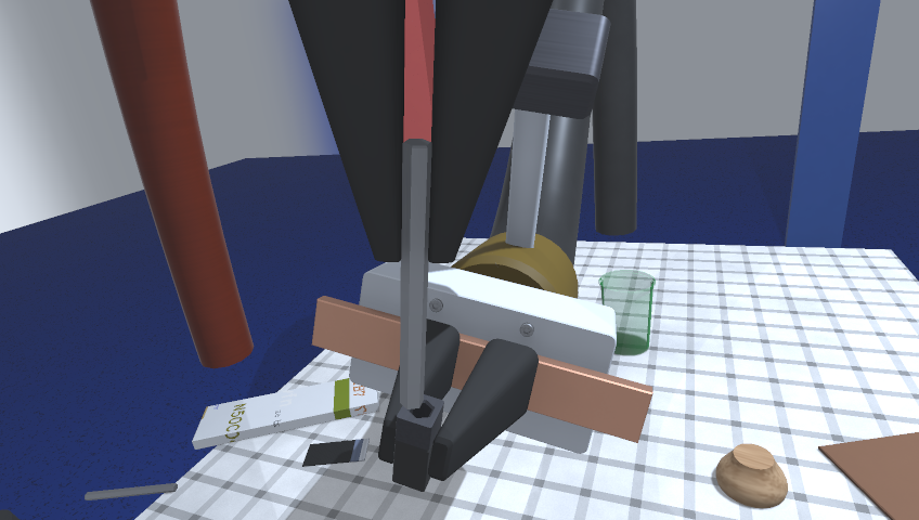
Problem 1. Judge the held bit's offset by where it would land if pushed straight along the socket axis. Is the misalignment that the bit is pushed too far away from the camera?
No

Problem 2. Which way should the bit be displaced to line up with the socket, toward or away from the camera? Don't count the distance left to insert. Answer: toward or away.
away

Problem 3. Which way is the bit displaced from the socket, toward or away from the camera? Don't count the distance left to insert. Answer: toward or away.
toward

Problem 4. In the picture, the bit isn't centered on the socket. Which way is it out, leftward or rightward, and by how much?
Leftward, 2.4 mm

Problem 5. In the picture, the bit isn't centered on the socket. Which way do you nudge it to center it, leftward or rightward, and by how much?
Rightward, 2.4 mm

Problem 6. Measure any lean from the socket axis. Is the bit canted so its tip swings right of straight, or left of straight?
Right
